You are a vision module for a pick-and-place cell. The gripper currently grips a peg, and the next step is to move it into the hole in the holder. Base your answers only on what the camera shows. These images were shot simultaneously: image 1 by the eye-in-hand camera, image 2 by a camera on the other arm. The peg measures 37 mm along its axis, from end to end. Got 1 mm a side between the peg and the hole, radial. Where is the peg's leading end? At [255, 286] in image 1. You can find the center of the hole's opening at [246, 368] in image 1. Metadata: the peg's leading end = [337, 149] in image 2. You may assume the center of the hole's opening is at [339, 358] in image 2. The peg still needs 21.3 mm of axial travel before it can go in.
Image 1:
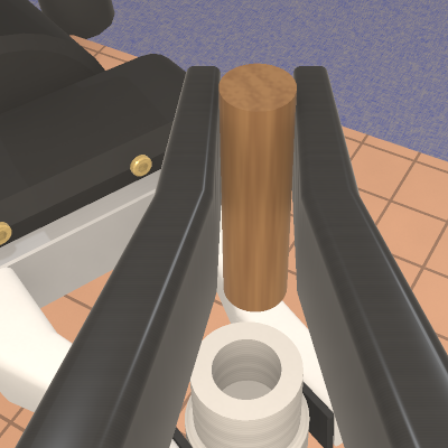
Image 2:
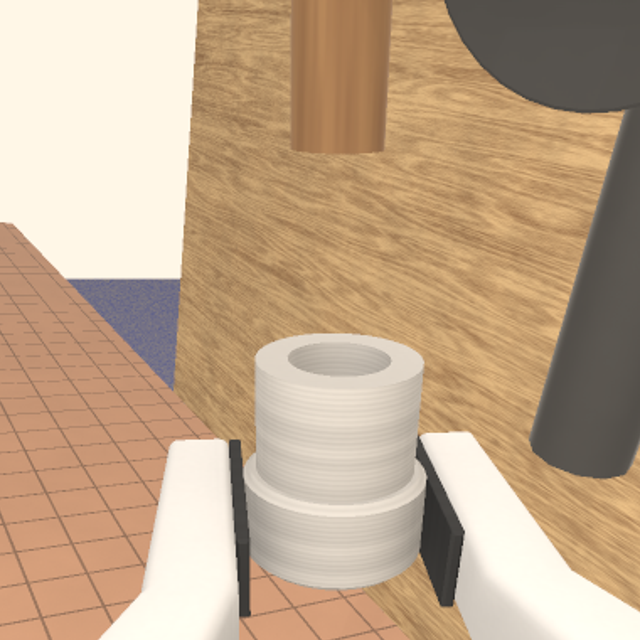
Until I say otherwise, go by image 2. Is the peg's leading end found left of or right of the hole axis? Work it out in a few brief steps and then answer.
Leading end at [337, 149], hole at [339, 358]
Gap along the axis ≈ 21.3 mm
Pushed straight in, it lands at [329, 355]
Its miss has a component of 9.7 px left
Scale that way ≈ 9.05 px/mm
Offset = 9.7 / 9.05 = 1.1 mm
Final answer: Left
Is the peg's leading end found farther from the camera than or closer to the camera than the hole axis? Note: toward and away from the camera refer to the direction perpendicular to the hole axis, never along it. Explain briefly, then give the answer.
Image 2: leading end at [337, 149], hole at [339, 358]
Image 1: leading end at [255, 286], hole at [246, 368]
Let g be the gap along the axis, d the offset away from image 2's camera, and s the offset to the right in image 2
s ≈ -1.1 mm
In image 2 it looks 20.5 mm out along the axis: 0.95 g + 0.32 d = 20.5
In image 1 it looks 11.6 mm out along the axis: 0.56 g - 0.74 d - 0.37 s = 11.6
Solving: g = 21.3 mm, d = 1.0 mm
Final answer: Farther
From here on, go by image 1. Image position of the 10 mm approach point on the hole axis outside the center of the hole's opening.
[246, 330]
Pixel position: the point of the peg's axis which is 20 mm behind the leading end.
[256, 188]
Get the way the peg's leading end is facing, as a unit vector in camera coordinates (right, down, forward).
[-0.01, 0.77, 0.63]
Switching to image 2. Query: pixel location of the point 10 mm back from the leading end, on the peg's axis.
[340, 34]
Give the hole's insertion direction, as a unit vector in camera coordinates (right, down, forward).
[-0.01, 0.89, 0.46]
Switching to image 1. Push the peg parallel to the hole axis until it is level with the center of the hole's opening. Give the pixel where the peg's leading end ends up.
[255, 370]
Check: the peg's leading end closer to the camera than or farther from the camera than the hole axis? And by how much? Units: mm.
0.4 mm closer
